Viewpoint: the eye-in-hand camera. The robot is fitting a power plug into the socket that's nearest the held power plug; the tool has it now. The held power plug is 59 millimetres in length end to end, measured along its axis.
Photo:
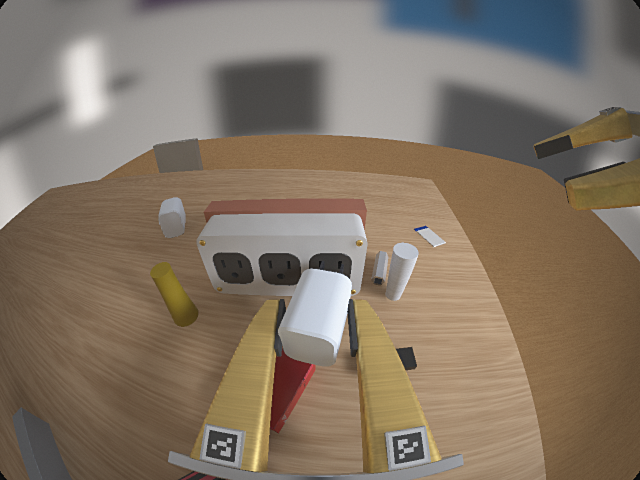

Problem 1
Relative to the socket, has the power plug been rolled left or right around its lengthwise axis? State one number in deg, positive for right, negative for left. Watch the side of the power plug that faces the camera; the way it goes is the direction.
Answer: 0
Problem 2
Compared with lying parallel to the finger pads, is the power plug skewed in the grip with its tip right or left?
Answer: Right
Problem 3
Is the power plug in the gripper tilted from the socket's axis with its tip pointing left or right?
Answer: Right
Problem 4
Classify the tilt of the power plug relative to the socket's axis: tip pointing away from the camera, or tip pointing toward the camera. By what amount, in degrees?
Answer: 1° toward
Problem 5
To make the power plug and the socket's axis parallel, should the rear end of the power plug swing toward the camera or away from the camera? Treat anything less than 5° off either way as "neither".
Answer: neither
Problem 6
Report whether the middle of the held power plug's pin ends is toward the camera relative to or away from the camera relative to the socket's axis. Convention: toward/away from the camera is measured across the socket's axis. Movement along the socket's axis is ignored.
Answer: Toward
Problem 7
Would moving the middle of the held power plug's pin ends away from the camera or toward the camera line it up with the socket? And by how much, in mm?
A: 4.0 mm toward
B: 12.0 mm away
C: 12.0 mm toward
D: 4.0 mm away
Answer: D
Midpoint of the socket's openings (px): (330, 270)
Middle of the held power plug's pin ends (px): (332, 271)
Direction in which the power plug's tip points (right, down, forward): [0.25, -0.61, 0.75]
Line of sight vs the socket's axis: 44°
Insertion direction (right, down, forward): [0.00, -0.60, 0.80]
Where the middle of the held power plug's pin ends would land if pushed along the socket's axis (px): (332, 266)
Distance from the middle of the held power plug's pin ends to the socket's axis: 4.3 mm
